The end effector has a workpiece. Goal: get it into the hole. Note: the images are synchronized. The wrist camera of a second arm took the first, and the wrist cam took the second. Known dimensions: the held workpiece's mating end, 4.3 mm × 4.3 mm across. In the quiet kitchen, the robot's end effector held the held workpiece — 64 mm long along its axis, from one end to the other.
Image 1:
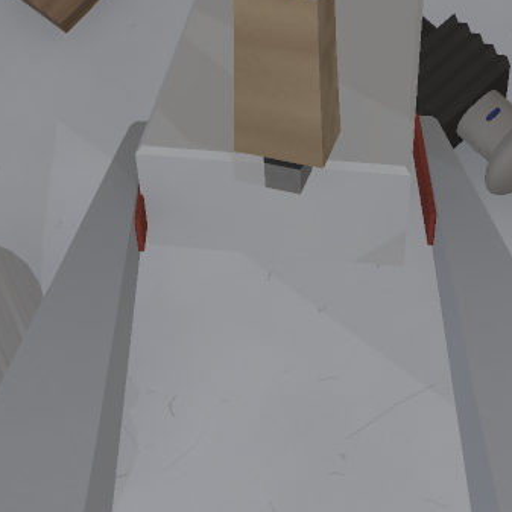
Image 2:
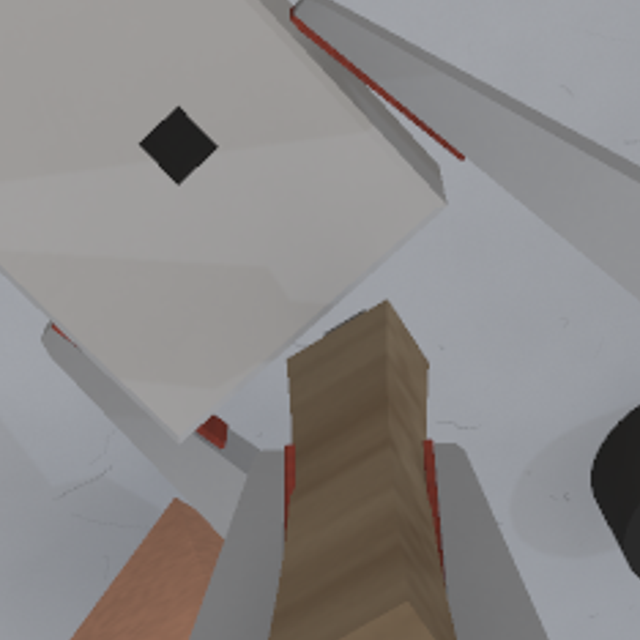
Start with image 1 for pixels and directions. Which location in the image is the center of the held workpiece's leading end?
(288, 179)
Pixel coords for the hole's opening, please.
(316, 65)
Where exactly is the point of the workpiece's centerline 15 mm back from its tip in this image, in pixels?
(286, 73)
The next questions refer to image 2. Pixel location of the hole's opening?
(178, 145)
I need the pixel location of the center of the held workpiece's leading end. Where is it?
(357, 339)
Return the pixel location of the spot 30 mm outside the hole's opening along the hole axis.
(147, 240)
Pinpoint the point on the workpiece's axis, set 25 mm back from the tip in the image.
(359, 442)
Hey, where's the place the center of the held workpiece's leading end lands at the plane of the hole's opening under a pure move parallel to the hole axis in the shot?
(357, 338)
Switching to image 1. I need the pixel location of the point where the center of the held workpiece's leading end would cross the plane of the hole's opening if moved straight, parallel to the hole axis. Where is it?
(288, 180)
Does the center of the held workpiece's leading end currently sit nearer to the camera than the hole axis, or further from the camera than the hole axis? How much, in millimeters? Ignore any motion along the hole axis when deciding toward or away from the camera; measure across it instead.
23 mm nearer
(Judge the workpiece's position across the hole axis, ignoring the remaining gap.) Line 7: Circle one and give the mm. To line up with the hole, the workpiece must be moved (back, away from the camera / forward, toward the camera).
Back, away from the camera, 23 mm
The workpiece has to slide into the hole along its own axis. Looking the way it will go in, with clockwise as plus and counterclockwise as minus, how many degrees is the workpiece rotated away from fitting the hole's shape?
+10.4°
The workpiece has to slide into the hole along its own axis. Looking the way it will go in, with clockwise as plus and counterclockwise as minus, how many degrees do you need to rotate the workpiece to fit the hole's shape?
-10.4°
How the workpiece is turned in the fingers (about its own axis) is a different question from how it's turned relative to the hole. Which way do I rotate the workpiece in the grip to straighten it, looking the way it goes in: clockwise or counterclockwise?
clockwise
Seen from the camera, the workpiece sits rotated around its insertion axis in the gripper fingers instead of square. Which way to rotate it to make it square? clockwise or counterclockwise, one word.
clockwise
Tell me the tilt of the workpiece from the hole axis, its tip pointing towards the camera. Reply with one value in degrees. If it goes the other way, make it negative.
0.1
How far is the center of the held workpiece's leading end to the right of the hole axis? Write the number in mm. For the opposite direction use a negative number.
-3
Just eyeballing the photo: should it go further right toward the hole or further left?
It should go further right.
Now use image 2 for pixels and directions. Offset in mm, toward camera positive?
-15 mm
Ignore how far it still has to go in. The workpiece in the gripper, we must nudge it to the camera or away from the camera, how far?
To the camera, 15 mm.
